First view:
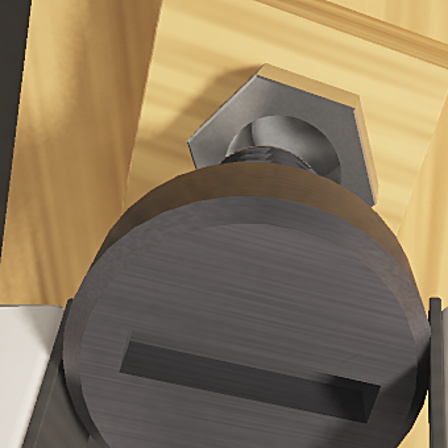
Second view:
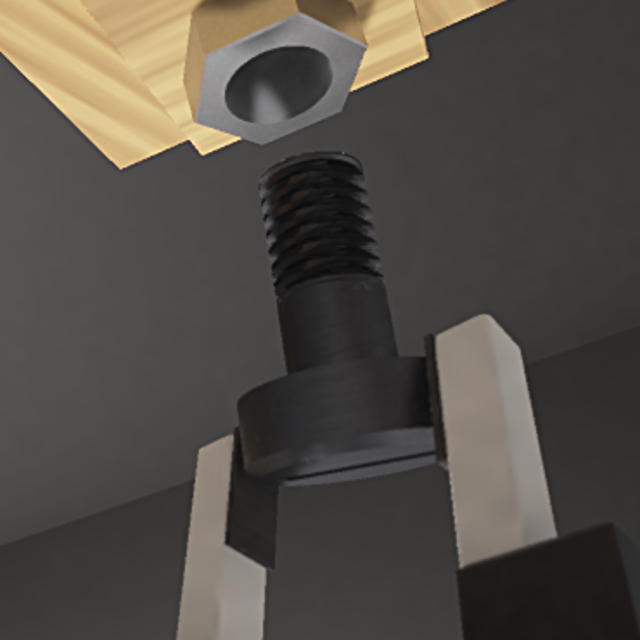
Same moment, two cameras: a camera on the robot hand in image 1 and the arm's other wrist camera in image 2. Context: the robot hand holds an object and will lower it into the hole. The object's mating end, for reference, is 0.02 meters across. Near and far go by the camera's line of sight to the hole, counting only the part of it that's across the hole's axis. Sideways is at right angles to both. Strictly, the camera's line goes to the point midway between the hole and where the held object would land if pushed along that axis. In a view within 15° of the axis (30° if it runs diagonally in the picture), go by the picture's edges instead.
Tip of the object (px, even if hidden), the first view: (265, 203)
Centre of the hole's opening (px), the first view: (283, 173)
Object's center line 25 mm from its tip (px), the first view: (261, 265)
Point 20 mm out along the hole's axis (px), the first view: (266, 211)
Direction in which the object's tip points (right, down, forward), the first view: [-0.13, -0.46, 0.88]
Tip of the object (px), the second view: (310, 176)
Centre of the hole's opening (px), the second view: (279, 86)
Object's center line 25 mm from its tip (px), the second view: (332, 304)
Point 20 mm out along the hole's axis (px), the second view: (306, 174)
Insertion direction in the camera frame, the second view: [-0.24, -0.91, 0.33]
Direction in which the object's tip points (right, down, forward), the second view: [-0.14, -0.96, 0.25]
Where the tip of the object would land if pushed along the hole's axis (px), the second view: (283, 89)
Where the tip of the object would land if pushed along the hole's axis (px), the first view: (282, 166)
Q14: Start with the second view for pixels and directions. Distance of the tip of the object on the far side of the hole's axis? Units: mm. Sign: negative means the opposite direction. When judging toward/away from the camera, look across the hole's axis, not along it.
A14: 1.2
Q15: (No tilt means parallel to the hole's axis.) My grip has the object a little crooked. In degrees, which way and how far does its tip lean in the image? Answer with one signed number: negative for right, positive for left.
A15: -7°
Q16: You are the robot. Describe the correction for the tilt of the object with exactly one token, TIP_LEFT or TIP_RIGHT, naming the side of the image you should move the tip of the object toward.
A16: TIP_LEFT
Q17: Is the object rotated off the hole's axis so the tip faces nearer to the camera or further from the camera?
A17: Nearer
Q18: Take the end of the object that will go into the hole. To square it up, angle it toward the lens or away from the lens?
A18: Away from the lens
